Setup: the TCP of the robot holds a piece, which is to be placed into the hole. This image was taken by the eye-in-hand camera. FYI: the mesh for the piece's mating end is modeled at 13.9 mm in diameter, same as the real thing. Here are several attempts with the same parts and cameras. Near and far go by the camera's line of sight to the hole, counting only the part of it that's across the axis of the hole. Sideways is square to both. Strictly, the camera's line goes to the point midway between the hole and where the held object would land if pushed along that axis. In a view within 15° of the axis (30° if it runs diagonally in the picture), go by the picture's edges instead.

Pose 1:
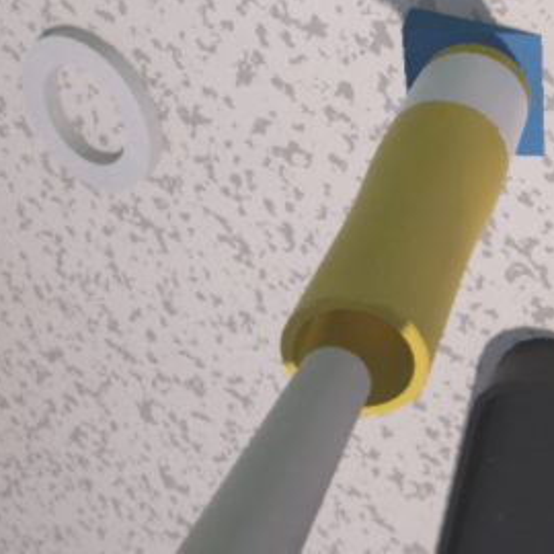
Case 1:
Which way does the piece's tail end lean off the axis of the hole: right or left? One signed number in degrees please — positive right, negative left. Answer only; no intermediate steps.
-3

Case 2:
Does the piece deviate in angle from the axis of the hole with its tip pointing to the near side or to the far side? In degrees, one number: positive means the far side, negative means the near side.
3

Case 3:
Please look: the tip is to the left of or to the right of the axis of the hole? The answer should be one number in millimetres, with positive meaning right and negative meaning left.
-1.3
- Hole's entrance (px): [353, 359]
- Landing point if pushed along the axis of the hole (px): [350, 344]

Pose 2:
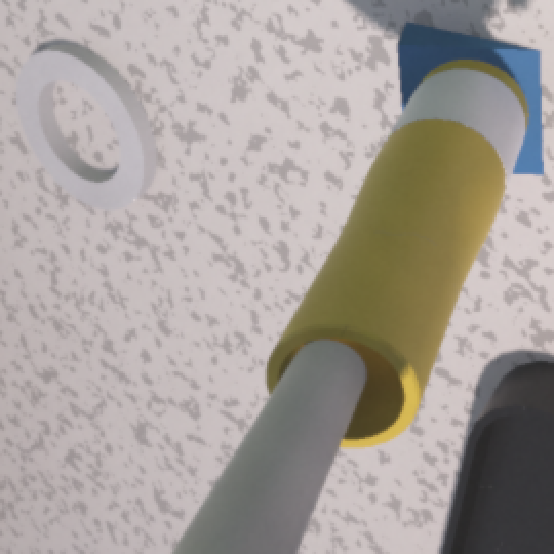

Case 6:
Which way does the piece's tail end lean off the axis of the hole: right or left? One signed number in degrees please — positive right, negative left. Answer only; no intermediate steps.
-1

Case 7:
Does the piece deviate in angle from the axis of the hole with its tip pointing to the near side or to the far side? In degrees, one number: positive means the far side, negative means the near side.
0

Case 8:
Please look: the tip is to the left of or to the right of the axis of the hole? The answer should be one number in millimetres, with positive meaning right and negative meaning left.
-2.8
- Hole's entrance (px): [341, 389]
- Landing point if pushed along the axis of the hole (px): [333, 364]

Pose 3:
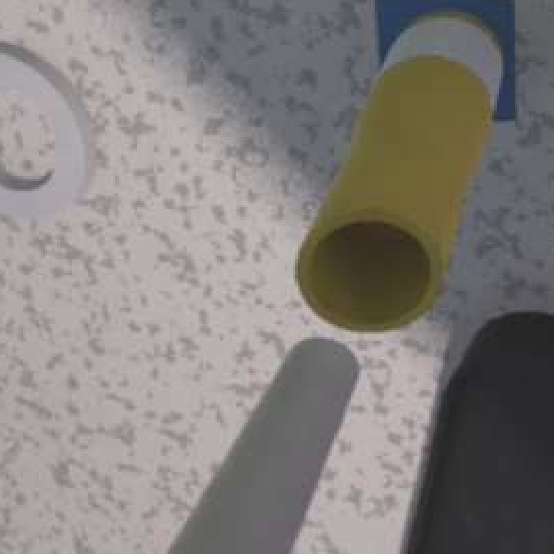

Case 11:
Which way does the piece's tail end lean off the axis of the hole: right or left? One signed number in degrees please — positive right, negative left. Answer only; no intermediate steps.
-5

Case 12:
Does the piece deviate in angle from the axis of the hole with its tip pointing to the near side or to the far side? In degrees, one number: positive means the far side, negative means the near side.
-6

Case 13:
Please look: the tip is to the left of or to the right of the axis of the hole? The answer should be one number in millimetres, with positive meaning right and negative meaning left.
-1.6
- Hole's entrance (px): [369, 273]
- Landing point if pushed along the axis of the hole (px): [349, 299]

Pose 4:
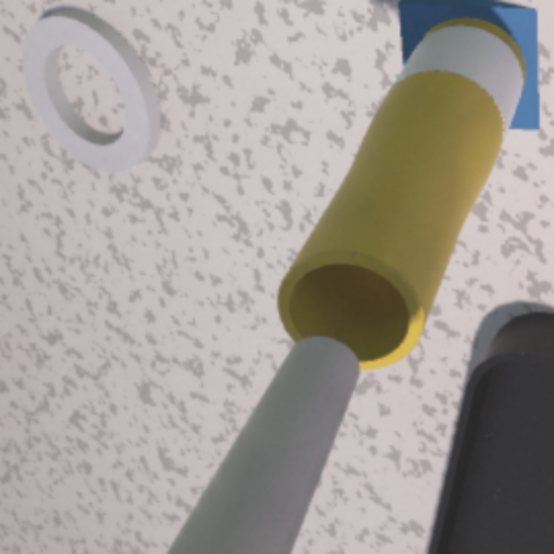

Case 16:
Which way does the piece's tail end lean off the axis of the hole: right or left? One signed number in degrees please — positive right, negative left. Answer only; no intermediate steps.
0

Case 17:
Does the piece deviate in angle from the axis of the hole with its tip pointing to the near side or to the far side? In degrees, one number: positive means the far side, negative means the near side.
0

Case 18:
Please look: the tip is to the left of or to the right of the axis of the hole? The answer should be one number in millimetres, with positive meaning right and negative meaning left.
0.0
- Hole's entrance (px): [349, 313]
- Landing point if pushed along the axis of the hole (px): [349, 313]

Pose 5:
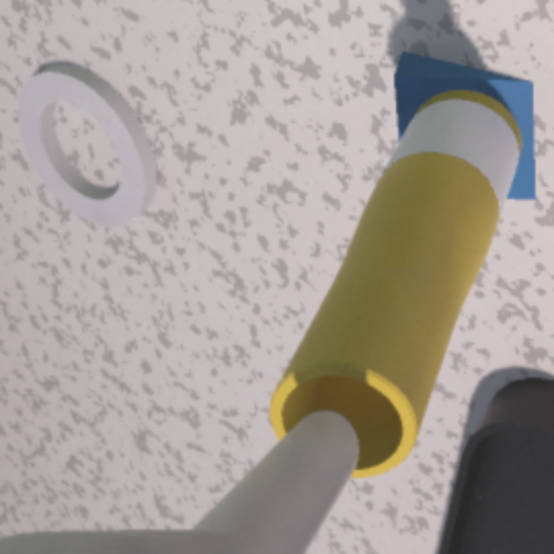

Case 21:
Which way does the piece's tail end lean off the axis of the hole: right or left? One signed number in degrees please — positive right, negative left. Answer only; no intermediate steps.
-10

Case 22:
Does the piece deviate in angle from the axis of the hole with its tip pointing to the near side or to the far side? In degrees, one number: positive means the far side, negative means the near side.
25
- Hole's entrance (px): [342, 423]
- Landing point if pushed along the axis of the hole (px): [342, 405]

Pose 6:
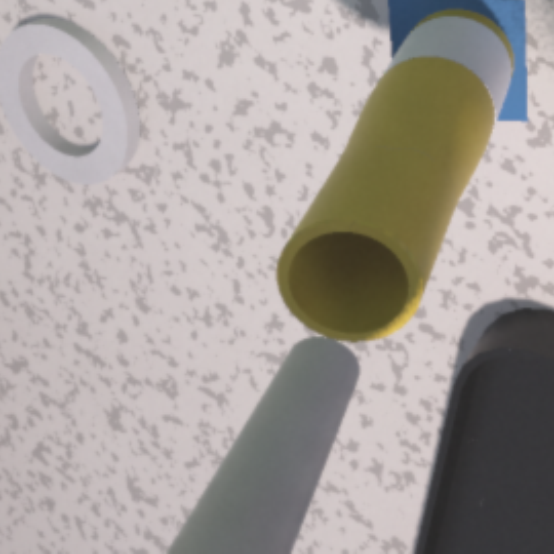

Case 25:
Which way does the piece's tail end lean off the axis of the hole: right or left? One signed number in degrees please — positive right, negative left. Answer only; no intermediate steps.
-1

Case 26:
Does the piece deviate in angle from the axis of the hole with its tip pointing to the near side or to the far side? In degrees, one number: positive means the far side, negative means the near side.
-3

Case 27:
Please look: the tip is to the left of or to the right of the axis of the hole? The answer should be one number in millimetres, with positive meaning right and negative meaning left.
2.1
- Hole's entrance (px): [348, 283]
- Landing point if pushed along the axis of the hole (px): [354, 301]
